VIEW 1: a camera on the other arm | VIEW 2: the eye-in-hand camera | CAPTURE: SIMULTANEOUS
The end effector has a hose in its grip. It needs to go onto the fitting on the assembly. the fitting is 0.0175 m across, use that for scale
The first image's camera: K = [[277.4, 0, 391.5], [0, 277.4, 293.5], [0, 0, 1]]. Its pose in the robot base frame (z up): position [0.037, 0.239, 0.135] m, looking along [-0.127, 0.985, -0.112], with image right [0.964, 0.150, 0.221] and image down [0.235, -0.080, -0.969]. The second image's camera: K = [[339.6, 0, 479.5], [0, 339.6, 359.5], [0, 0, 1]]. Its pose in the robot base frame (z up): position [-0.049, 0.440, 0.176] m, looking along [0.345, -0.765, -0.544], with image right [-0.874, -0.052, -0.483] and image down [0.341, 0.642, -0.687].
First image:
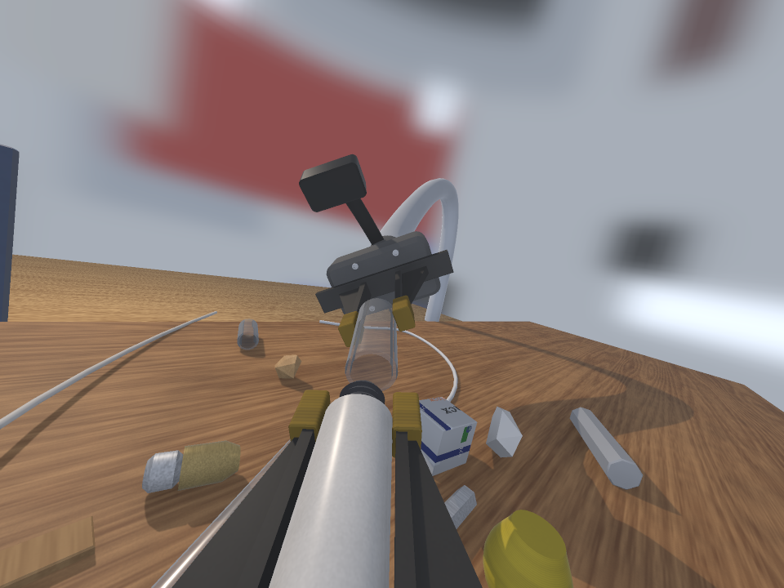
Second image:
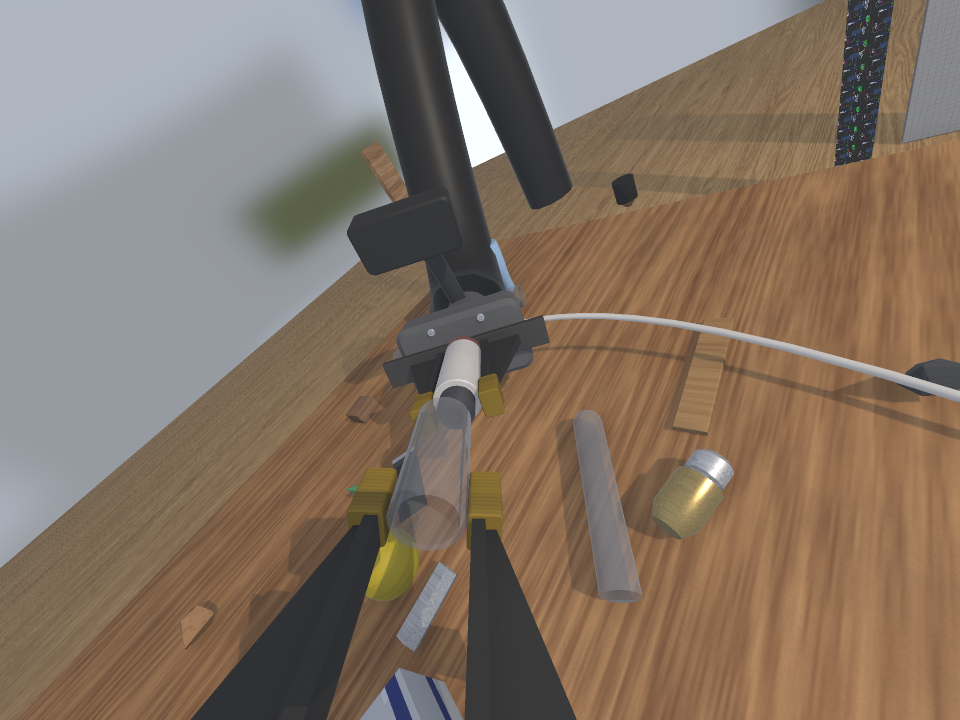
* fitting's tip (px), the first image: [363, 394]
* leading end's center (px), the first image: [371, 372]
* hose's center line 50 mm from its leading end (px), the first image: [377, 317]
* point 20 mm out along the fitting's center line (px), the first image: [368, 364]
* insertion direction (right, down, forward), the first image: [-0.02, 0.36, -0.93]
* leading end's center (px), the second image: [444, 420]
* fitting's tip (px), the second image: [455, 416]
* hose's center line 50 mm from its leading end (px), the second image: [428, 513]
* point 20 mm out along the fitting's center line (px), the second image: [451, 443]
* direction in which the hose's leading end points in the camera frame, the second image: [-0.01, -0.36, 0.93]
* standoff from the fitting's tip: 8 mm
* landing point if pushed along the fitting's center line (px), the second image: [446, 409]
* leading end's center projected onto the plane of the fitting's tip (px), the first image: [369, 385]
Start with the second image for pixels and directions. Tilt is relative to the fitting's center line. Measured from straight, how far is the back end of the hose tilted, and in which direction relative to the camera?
2°, toward the camera
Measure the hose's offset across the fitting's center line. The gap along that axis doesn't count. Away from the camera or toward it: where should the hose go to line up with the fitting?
Away from it
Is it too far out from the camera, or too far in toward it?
Too far in toward the camera, 3 mm.
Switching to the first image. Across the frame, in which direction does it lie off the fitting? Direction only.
right
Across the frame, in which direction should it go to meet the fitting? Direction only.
left
